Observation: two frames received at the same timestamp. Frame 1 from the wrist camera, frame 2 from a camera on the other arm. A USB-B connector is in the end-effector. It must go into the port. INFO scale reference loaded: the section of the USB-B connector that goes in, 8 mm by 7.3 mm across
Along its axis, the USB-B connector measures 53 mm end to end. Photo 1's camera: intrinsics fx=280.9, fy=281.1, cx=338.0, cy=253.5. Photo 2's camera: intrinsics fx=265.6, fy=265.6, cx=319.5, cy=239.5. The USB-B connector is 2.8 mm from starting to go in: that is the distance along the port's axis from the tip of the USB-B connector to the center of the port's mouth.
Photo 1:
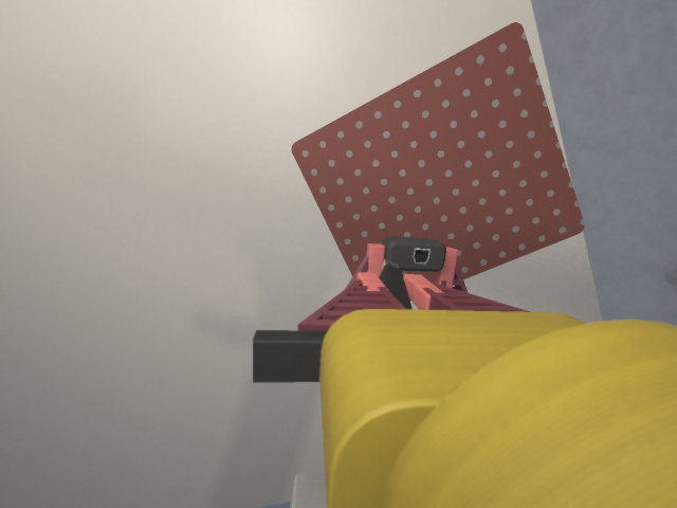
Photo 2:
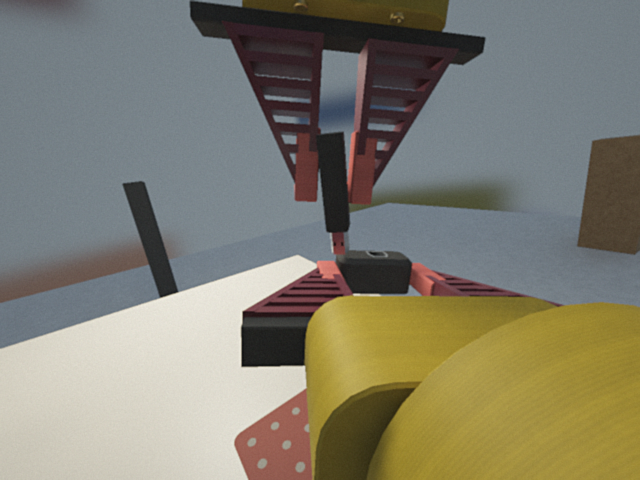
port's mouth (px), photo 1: [421, 256]
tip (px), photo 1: [388, 266]
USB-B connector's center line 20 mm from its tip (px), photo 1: [391, 281]
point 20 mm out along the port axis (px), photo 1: [435, 265]
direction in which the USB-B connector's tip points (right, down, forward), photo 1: [0.09, -0.37, 0.93]
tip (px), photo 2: [340, 251]
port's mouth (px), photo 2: [377, 254]
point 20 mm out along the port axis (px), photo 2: [381, 215]
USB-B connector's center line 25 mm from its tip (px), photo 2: [336, 201]
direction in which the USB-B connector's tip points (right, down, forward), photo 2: [0.11, 0.91, 0.40]
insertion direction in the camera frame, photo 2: [-0.06, 0.97, 0.24]
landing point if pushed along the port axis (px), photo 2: [340, 256]
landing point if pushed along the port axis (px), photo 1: [387, 264]
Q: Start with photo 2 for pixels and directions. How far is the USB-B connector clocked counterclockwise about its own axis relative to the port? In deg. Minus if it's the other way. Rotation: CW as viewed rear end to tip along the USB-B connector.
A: -18
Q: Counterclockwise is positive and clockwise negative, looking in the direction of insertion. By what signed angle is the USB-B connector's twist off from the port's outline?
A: -18°
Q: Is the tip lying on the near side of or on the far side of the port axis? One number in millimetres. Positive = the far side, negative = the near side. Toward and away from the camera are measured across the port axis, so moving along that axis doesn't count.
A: -11
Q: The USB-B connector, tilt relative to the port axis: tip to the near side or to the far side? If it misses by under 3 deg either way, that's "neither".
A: far side
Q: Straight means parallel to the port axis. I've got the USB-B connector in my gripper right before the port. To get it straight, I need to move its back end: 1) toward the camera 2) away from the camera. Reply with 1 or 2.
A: 2
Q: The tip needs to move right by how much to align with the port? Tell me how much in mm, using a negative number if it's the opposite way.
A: 18
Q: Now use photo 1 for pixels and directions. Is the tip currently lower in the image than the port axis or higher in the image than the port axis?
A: lower
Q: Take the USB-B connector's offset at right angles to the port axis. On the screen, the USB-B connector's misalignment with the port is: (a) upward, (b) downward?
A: (b) downward
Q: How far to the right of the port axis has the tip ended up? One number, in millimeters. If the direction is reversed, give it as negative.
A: -21
